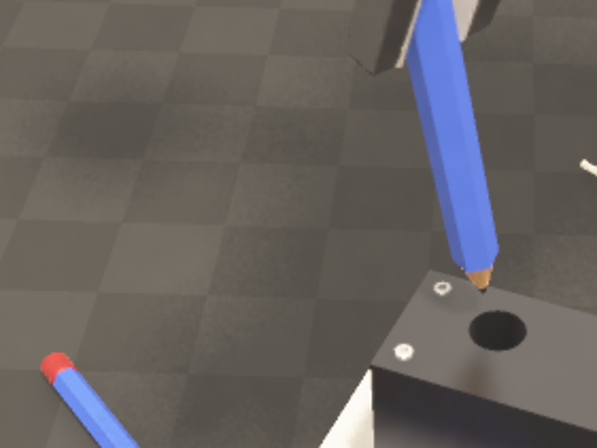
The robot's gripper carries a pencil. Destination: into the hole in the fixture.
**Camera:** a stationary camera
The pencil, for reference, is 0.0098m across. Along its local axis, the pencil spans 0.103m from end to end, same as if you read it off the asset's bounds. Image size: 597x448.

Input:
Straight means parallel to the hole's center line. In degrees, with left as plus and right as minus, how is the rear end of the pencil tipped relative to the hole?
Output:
+8°
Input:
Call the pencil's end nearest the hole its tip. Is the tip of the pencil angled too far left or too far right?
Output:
Too far right
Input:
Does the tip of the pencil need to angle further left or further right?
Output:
Further left
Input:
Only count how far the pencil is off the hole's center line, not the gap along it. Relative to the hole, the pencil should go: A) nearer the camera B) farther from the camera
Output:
A
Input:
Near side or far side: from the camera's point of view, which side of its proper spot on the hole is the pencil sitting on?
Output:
Far side
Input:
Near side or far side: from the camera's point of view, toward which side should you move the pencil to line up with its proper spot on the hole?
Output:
Near side
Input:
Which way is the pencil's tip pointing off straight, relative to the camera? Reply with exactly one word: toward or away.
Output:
away
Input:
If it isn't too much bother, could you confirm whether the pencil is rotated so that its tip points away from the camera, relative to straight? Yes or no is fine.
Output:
Yes
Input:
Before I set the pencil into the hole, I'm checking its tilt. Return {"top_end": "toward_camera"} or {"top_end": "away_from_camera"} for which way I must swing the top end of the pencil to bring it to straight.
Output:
{"top_end": "away_from_camera"}
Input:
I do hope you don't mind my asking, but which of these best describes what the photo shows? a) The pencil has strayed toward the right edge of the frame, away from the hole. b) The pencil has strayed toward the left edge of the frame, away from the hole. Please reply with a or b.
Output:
b
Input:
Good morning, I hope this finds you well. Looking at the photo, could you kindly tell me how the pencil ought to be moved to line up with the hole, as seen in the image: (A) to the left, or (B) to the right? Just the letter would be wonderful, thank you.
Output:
B
